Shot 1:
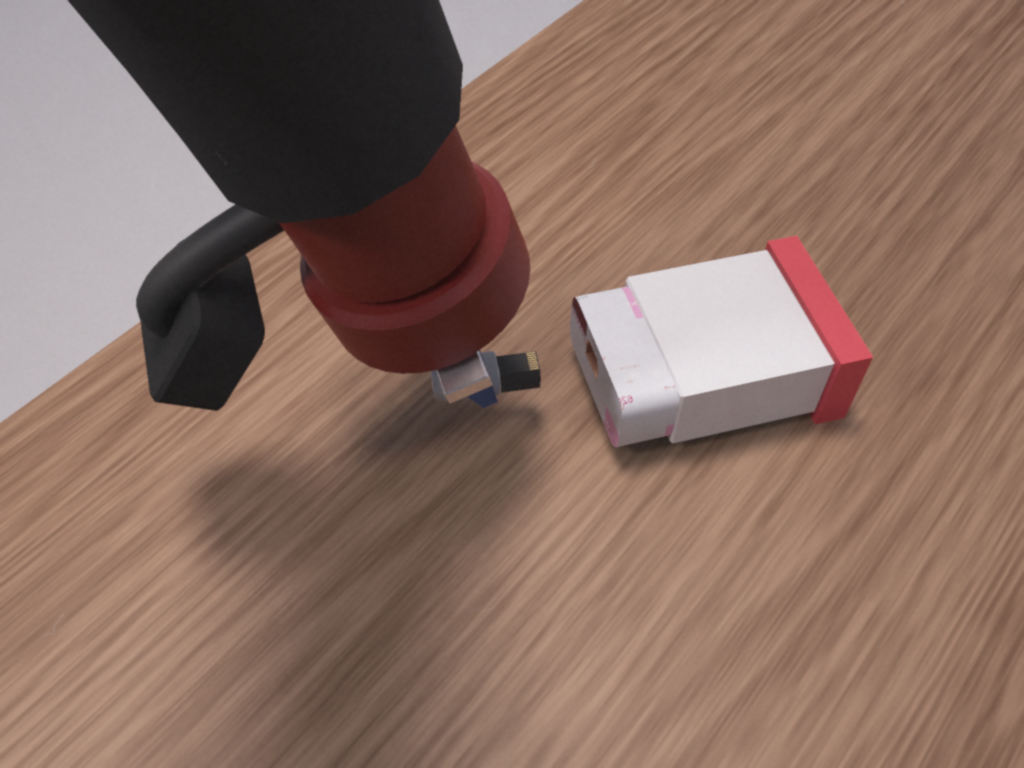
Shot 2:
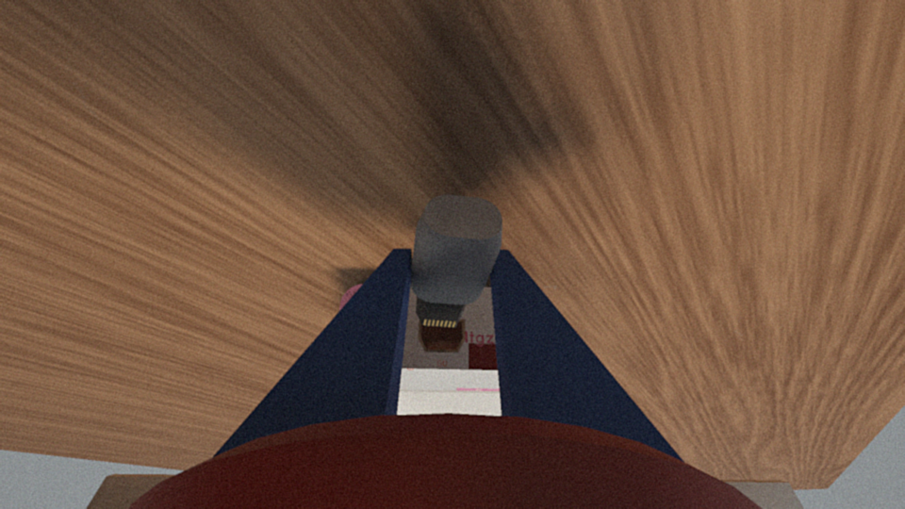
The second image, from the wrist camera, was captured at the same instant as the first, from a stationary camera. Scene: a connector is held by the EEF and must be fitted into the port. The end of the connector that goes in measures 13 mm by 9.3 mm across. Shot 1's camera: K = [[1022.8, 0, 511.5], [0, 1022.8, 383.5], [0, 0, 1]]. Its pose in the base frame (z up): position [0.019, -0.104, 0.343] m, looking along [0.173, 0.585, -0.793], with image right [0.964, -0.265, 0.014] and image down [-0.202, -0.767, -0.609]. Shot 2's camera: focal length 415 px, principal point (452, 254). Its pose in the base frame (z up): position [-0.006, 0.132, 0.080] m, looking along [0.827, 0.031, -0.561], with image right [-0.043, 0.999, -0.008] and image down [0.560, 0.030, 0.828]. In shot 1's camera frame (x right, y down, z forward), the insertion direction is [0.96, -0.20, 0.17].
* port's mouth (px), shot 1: (592, 358)
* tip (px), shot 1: (537, 367)
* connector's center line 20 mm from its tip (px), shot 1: (487, 373)
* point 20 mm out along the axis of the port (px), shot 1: (544, 368)
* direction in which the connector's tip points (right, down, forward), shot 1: [0.99, -0.13, 0.10]
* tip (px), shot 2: (439, 311)
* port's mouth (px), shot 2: (441, 335)
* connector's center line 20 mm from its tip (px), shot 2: (448, 273)
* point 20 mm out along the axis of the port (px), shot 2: (443, 307)
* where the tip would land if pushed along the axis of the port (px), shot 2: (437, 343)
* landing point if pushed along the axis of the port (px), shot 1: (593, 355)
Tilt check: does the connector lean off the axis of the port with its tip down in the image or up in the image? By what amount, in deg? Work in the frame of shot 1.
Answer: down, 4°
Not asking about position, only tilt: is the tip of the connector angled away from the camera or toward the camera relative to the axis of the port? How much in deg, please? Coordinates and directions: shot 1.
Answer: toward, 4°
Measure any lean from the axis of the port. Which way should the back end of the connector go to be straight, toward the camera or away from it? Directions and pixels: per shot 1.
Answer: Toward the camera, by 4°.
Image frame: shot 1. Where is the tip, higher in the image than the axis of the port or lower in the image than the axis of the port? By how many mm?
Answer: higher, 0.7 mm
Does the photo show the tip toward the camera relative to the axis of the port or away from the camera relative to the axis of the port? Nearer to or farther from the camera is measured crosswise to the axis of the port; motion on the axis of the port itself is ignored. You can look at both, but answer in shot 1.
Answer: toward
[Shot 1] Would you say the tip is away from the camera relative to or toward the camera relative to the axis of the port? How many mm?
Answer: toward, 2.9 mm
